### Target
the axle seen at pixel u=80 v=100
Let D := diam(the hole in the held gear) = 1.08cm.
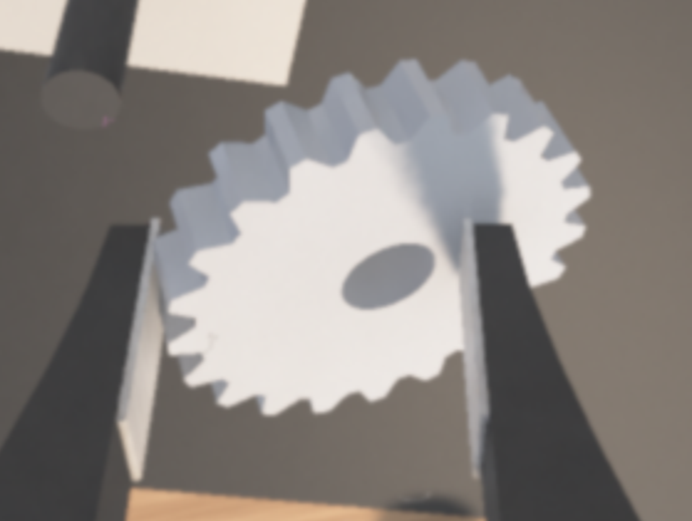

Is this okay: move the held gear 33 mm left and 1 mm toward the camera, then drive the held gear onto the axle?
Not yet. Swing the held gear's back end 18° left, pivoting on its leading end. Then make that move, and slide it straight on.
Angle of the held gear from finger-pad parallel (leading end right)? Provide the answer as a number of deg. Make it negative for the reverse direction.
-20
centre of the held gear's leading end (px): (363, 221)
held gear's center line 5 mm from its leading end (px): (379, 256)
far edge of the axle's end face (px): (81, 129)
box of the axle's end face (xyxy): [40, 70, 120, 129]
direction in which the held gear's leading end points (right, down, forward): [-0.35, -0.61, 0.71]
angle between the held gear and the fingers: 20°
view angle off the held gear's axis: 55°
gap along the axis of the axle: 16 mm
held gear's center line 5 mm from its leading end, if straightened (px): (365, 256)
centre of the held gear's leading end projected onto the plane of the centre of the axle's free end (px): (358, 122)
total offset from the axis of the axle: 33 mm
